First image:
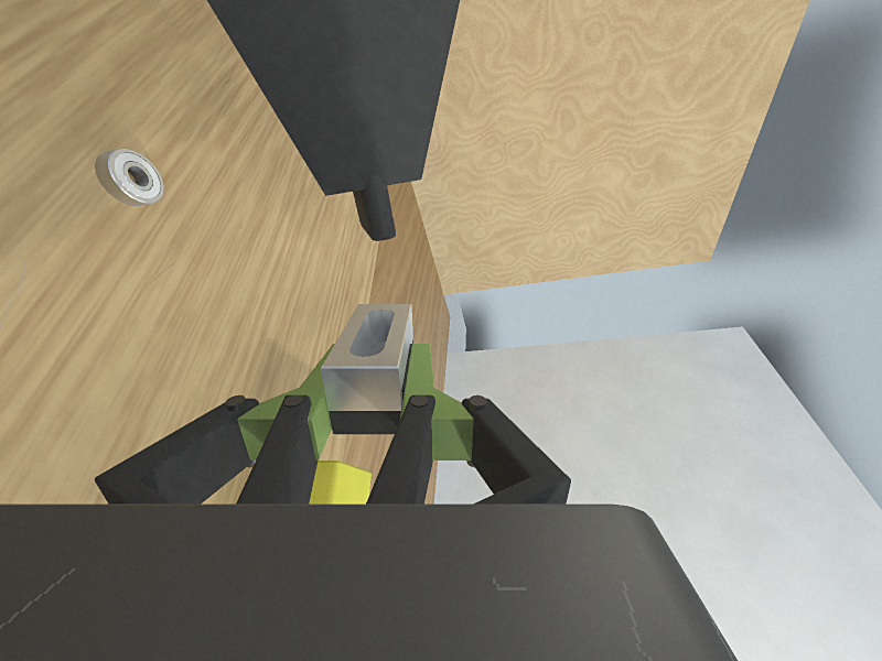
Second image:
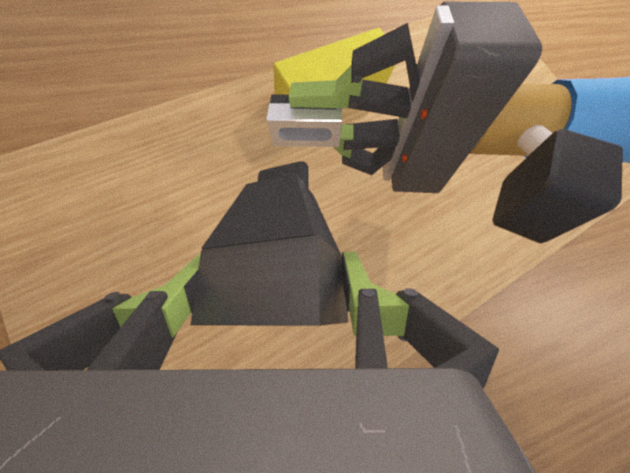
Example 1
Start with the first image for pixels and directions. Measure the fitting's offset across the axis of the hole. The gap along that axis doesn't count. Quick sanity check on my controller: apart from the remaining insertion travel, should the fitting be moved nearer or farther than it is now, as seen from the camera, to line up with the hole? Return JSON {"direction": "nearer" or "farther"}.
{"direction": "nearer"}
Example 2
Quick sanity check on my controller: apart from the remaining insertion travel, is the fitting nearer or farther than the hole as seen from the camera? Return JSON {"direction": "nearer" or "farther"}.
{"direction": "farther"}
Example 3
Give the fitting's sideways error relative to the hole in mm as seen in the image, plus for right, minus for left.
+4 mm
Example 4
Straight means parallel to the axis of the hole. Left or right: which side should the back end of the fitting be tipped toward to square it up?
Right
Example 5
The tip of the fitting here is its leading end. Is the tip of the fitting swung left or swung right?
It's swung right.
